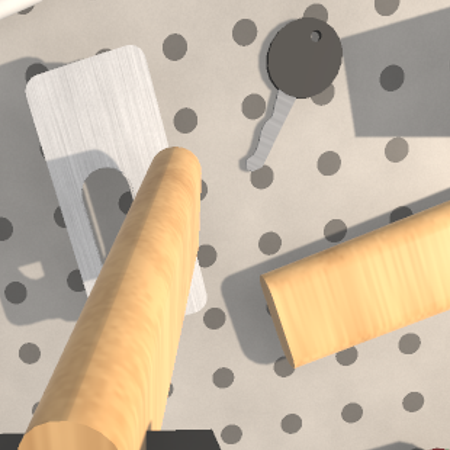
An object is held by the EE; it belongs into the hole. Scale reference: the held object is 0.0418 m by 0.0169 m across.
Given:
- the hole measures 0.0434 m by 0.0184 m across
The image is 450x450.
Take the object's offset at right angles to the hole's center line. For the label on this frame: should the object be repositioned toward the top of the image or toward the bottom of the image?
Bottom
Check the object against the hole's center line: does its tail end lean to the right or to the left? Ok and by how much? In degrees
Left, 12°
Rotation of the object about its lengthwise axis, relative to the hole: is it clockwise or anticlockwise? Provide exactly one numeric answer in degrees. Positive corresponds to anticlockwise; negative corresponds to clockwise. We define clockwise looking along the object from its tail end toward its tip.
-16
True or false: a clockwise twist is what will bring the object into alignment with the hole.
False
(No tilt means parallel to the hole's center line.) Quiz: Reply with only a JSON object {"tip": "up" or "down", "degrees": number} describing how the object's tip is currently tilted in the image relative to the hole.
{"tip": "up", "degrees": 17}
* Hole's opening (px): (116, 228)
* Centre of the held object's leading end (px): (174, 210)
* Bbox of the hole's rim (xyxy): [81, 167, 151, 286]
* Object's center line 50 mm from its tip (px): (154, 274)
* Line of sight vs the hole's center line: 5°
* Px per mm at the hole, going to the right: 2.8
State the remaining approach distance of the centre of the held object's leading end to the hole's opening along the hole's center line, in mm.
Can't tell exactly when looking along the axis: roughly 4 to 31 mm. A look from the side would settle it.
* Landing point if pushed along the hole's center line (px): (169, 208)
